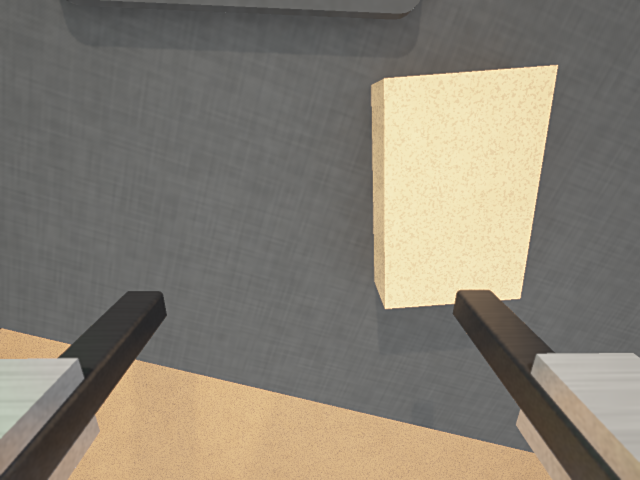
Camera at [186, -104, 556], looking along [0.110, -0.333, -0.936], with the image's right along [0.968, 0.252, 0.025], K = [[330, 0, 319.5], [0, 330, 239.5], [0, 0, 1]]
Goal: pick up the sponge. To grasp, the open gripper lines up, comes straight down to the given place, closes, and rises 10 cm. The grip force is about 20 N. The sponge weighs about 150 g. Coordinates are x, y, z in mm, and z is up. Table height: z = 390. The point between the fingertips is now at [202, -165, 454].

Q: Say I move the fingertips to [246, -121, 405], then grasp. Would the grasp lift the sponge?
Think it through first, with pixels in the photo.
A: Open fingertips: [317, 187] and [535, 188]
Their height above the table: 15 mm
Way in: clear.
The fingers overlap it by 13 mm from their tips.
Width at the pads: 65 mm
Once gripped, the pads press on it head-on.
Weight: about 150 g
Center of mass: [447, 194], 3 mm horizontally from the middle of where it's gripped
The pads can hold that.
Answer: Yes.

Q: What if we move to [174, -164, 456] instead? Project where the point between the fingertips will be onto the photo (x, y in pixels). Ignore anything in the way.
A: [232, 289]

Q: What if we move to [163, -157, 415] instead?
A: [231, 225]

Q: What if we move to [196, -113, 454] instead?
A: [334, 154]

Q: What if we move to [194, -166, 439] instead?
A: [291, 283]
